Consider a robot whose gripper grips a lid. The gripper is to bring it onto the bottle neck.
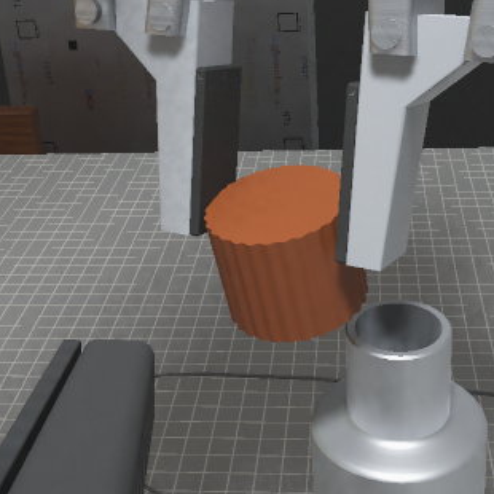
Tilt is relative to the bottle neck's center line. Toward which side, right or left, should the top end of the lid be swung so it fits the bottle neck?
right

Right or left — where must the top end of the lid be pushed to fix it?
It must be pushed to the right.

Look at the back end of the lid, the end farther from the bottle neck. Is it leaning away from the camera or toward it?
Toward it

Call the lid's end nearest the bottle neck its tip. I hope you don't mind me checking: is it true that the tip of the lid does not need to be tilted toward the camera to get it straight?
No

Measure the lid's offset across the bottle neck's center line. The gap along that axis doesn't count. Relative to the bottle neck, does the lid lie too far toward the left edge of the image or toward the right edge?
It lies too far toward the left edge.

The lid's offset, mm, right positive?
-18.0 mm

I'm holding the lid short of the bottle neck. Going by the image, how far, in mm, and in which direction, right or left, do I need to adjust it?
18.0 mm, right
